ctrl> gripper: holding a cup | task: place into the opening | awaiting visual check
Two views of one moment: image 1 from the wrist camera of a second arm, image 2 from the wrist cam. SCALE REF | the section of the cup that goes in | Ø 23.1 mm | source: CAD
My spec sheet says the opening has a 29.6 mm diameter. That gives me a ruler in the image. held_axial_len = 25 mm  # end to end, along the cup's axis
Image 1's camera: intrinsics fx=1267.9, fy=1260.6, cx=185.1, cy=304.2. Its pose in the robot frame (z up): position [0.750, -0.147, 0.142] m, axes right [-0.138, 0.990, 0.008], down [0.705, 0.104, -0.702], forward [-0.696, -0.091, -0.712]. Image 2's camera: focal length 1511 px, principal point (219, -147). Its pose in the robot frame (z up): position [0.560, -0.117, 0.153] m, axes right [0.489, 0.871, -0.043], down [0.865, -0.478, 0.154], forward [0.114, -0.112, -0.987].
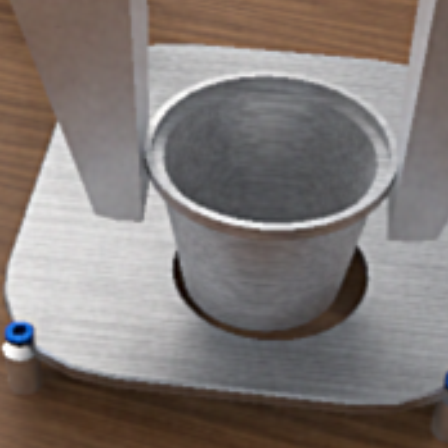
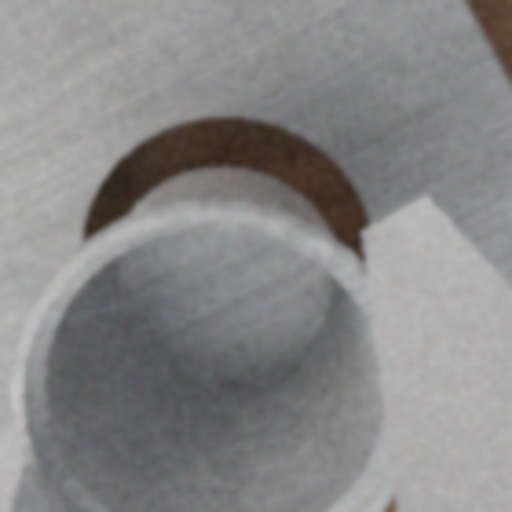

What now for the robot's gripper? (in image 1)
It's lined up and straight, so guide it straight in.
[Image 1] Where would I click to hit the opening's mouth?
(270, 269)
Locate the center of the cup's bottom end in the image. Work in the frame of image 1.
(261, 275)
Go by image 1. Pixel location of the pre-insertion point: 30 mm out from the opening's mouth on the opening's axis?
(282, 107)
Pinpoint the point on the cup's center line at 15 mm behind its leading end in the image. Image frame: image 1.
(267, 198)
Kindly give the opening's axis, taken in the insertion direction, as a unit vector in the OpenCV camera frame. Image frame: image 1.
[-0.01, 0.70, 0.71]
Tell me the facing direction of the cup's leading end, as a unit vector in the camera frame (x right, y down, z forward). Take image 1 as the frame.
[-0.01, 0.70, 0.71]
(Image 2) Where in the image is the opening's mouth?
(227, 258)
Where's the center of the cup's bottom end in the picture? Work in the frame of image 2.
(225, 277)
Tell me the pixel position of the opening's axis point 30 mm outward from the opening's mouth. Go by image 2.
(213, 413)
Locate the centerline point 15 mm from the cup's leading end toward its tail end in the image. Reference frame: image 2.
(218, 348)
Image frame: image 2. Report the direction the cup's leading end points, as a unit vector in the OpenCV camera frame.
[0.04, -0.15, 0.99]
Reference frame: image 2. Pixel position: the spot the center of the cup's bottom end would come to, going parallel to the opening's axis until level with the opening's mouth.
(225, 276)
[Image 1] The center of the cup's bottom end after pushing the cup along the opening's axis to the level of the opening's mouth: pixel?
(261, 276)
